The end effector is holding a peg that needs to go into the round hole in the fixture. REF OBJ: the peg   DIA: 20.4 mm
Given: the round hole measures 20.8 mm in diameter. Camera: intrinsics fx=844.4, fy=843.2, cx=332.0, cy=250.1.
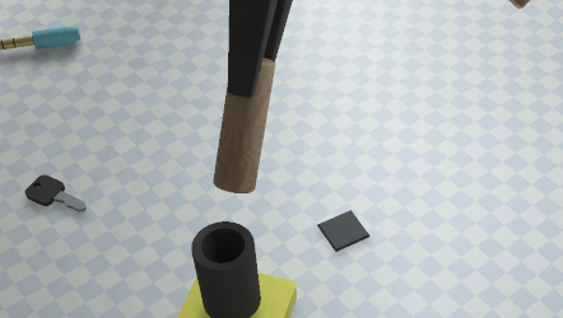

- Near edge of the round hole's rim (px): (225, 262)
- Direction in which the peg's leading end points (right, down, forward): [-0.19, 0.93, 0.33]
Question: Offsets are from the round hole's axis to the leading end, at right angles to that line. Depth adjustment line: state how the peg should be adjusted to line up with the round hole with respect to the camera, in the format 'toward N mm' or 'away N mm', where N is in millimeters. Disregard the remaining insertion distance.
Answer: toward 25.1 mm
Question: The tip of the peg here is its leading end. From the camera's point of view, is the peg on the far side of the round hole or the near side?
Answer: The far side
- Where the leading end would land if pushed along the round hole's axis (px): (235, 202)
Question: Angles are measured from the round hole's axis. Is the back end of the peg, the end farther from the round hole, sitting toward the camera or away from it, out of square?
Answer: Away from it
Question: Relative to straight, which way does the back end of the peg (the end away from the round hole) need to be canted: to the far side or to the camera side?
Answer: Camera side
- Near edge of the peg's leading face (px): (238, 193)
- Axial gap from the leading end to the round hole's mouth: 11.5 mm
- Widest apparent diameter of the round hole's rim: 44 px
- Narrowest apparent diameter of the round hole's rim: 34 px
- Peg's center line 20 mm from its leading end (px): (240, 147)
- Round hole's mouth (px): (222, 245)
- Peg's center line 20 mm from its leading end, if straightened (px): (229, 158)
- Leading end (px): (233, 187)
